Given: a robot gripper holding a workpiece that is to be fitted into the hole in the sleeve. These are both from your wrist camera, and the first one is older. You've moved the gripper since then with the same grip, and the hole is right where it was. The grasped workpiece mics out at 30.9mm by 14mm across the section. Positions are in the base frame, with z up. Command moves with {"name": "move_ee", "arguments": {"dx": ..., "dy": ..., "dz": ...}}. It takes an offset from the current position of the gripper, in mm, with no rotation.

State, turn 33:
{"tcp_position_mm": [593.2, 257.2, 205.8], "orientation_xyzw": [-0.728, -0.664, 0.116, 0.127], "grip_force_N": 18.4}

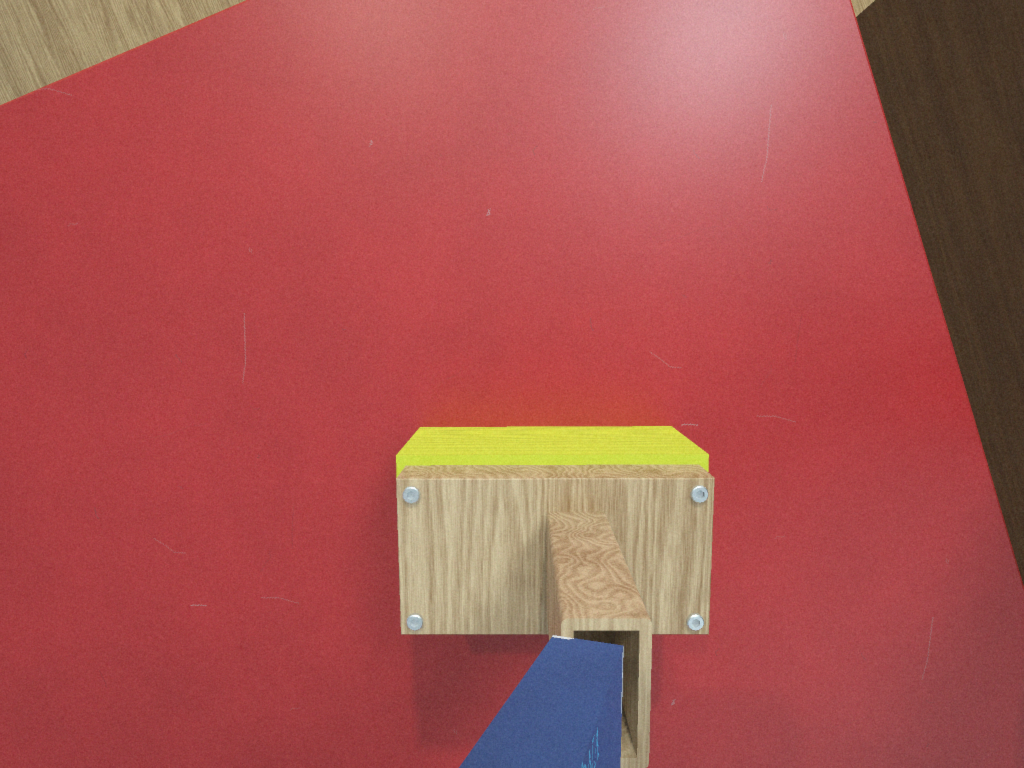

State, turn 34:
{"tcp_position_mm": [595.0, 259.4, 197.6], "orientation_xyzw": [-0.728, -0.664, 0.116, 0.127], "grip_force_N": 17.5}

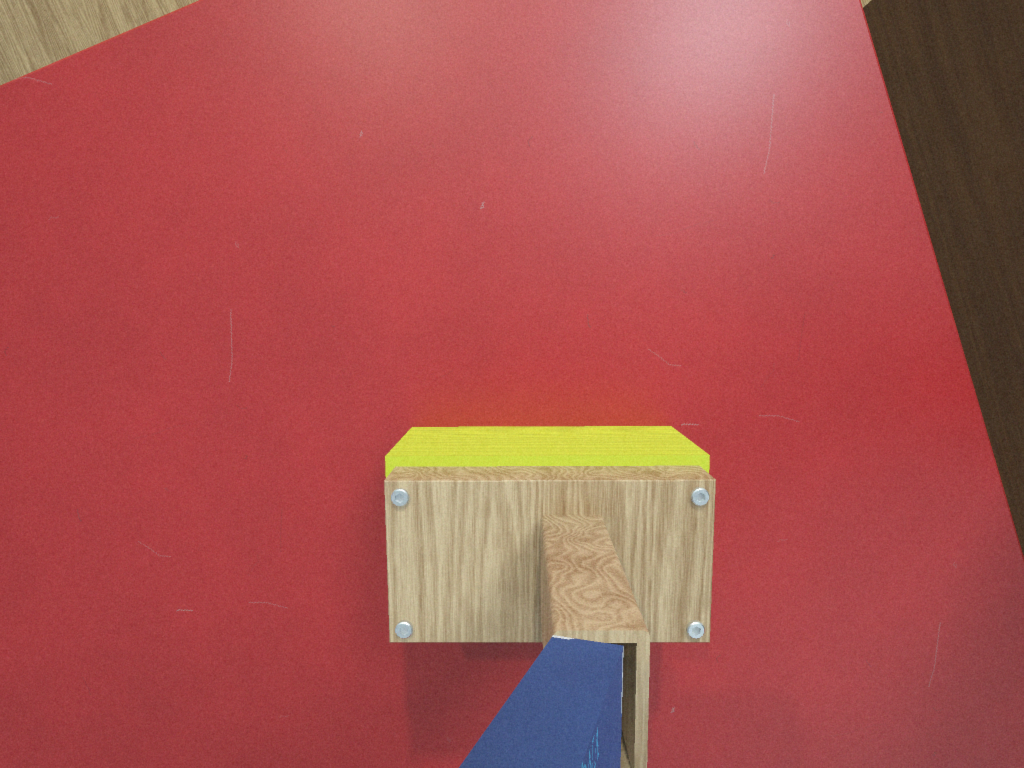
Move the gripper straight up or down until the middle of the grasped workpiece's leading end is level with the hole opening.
{"name": "move_ee", "arguments": {"dx": 0.0, "dy": 0.0, "dz": -13.1}}
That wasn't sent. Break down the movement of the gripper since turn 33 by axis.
[1.8, 2.2, -8.2]
